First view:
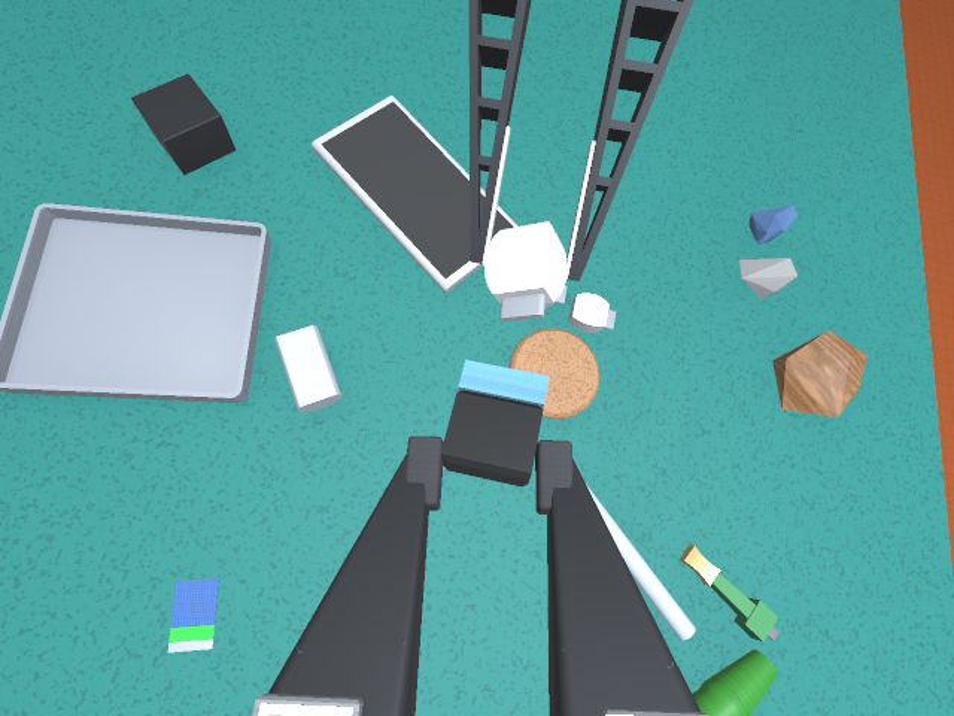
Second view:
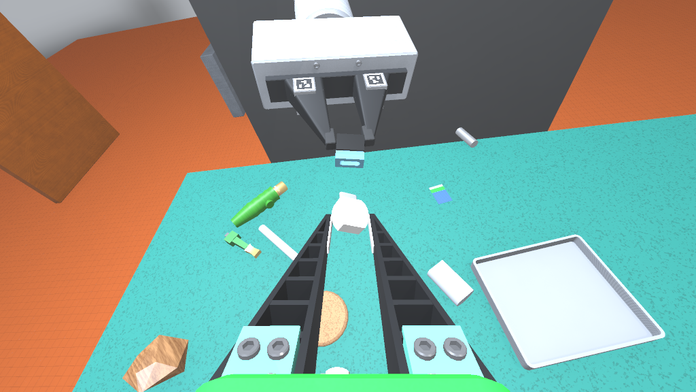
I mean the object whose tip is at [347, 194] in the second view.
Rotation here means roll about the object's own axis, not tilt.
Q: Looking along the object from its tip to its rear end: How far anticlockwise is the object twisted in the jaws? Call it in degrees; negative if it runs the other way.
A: 27.0
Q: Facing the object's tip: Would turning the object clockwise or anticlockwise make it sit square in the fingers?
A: Clockwise
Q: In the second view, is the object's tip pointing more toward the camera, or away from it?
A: Away
